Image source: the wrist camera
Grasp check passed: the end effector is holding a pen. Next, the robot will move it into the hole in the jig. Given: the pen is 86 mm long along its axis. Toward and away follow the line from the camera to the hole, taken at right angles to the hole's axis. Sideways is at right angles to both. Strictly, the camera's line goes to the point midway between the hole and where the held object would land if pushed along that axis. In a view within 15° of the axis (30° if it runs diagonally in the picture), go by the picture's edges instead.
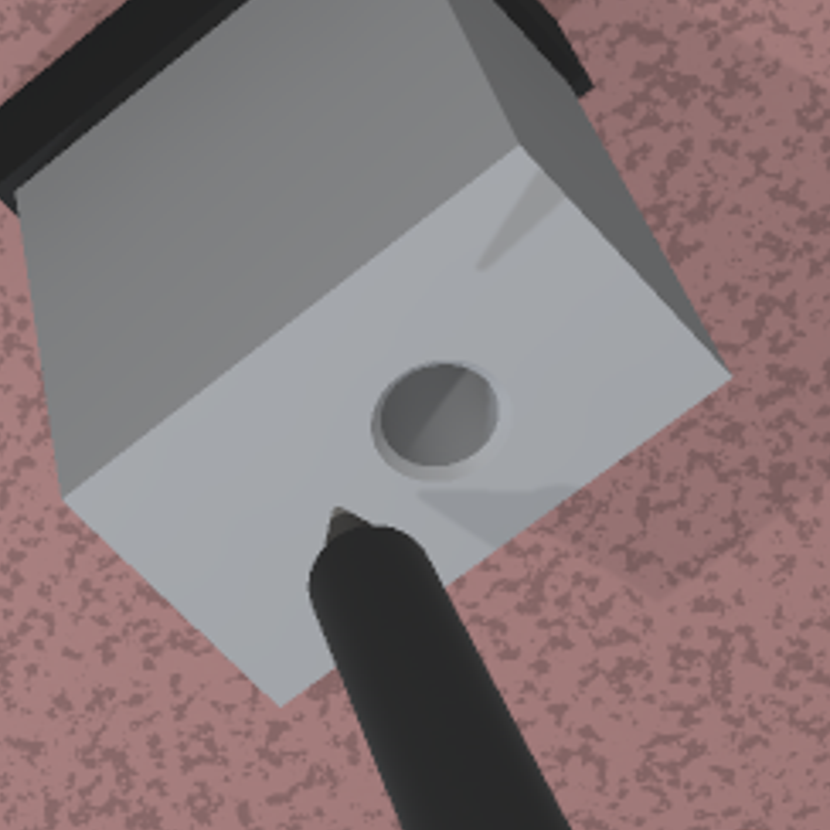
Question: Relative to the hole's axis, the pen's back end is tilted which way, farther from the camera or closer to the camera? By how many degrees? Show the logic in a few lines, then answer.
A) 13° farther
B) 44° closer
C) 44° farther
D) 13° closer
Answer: If it were straight, the pen would be seen about 34° from end-on
It's seen about 21° from end-on
Its back end leans 34 - 21 = 13° closer to the camera, so its leading end points farther from the camera
=> D

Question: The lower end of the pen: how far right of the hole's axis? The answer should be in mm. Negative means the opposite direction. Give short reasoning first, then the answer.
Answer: Leading end at x=338, y=512, hole at x=441, y=421
Gap along the axis ≈ 10.4 mm
Pushed straight in, it lands at x=314, y=432
Its miss has a component of 124.6 px left
Scale that way ≈ 14.54 px/mm
Offset = 124.6 / 14.54 = 8.6 mm
=> -8.6
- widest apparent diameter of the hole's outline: 120 px
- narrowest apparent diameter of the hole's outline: 100 px
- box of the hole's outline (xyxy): [382, 370, 501, 472]
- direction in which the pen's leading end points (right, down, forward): [0.00, -0.23, 0.97]
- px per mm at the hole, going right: 14.6
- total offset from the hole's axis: 8.9 mm
